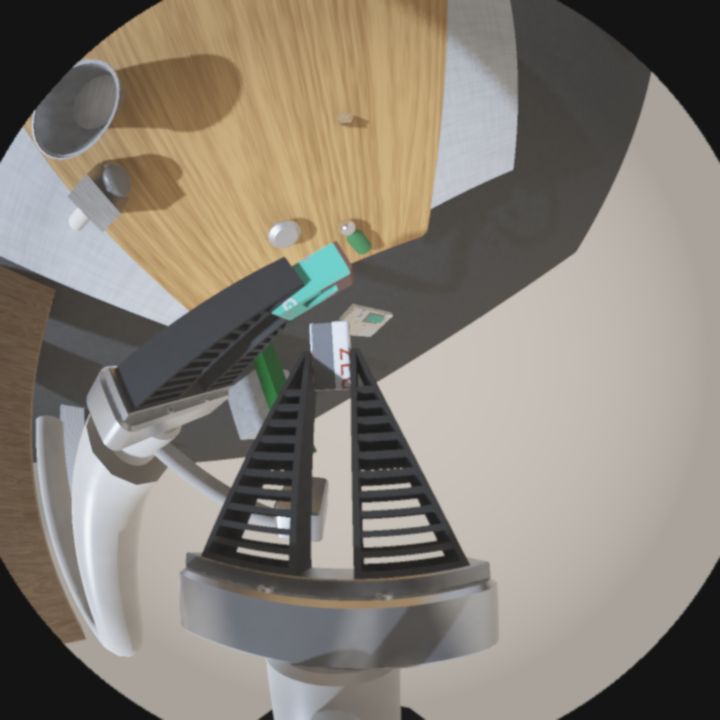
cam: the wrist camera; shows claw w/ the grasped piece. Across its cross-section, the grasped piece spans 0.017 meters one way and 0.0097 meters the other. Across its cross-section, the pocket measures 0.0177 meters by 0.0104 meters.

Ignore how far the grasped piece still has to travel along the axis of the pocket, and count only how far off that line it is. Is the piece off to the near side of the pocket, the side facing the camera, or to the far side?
near

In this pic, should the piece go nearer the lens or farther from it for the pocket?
Farther

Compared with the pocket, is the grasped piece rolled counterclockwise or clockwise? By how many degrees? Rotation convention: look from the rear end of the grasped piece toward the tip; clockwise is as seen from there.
0 degrees

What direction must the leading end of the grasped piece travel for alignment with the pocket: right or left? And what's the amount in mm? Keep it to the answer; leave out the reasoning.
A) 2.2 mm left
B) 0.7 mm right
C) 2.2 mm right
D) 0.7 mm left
C

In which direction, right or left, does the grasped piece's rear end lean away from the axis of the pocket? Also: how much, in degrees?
Left, 26 degrees

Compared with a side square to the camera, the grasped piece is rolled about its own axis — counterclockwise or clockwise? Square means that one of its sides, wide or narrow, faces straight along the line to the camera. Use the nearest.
Counterclockwise
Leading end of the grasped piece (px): x=330, y=323
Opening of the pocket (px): x=320, y=296
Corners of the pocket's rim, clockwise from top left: x=301, y=304, x=335, y=284, x=338, y=289, x=306, y=308
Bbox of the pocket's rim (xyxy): [301, 284, 338, 308]
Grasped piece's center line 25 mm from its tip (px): x=333, y=379
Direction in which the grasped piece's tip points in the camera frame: [-0.06, -1.00, -0.01]
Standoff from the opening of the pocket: 14.0 mm
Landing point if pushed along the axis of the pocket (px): x=315, y=297
